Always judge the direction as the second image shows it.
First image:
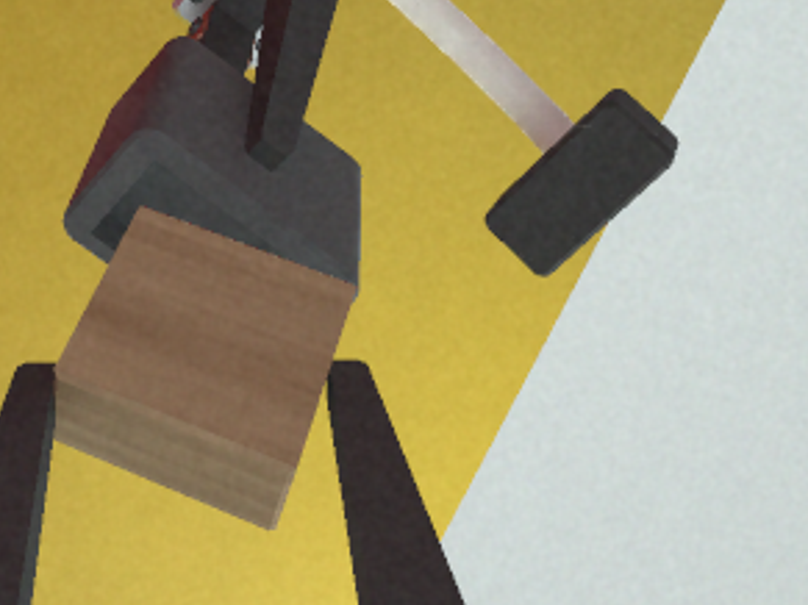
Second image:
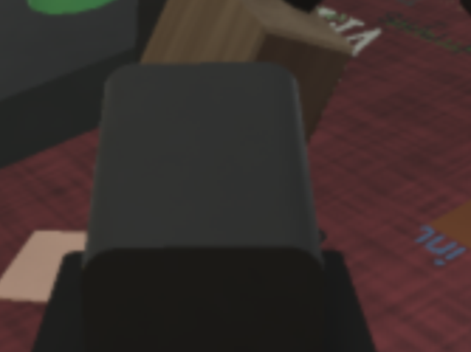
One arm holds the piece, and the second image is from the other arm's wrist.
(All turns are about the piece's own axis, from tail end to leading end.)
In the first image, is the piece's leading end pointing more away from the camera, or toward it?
Away
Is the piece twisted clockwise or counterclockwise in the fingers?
Counterclockwise
